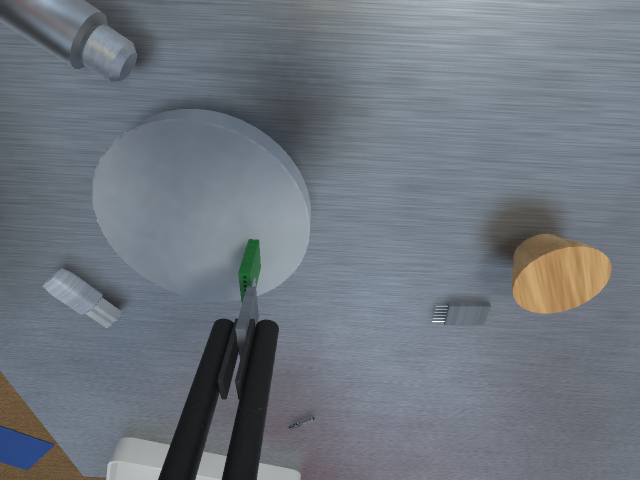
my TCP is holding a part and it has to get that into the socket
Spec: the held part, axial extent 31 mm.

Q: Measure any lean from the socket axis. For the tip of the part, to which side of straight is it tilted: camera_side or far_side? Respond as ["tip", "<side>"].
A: ["tip", "far_side"]
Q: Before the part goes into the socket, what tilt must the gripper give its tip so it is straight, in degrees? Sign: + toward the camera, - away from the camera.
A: +5°
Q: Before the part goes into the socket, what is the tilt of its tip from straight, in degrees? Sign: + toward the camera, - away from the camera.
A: -5°
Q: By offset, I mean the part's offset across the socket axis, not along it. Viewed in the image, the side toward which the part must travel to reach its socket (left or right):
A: Left
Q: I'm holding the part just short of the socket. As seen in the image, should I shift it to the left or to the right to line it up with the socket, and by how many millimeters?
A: To the left, 4 mm
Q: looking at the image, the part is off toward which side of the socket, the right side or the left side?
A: the right side
